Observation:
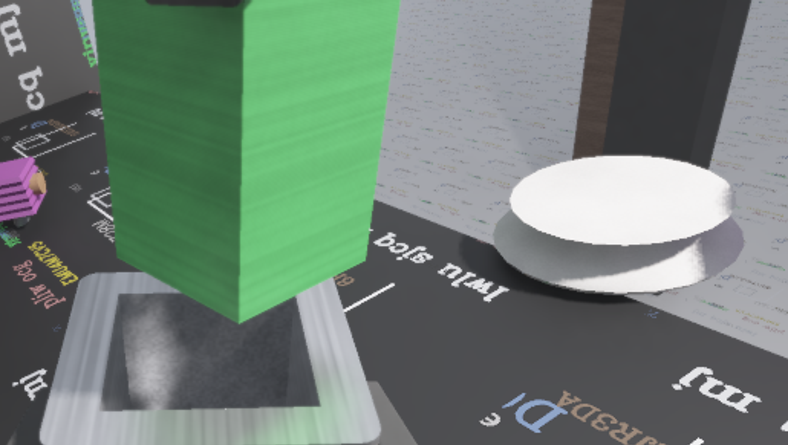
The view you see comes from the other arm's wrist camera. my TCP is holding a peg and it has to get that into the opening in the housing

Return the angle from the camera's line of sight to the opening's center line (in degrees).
54
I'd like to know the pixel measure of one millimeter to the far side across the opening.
4.2
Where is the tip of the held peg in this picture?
[240, 258]
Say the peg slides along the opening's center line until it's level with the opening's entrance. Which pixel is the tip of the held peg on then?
[239, 320]
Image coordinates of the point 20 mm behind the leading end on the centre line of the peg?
[243, 108]
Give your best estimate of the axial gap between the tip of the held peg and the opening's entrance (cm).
1.0
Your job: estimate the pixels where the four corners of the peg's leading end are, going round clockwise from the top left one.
[116, 257], [241, 211], [365, 260], [239, 323]
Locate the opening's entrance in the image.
[208, 343]
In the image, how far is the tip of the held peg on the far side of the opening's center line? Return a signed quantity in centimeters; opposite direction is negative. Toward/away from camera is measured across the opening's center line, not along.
0.6
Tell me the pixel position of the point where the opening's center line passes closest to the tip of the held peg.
[207, 280]
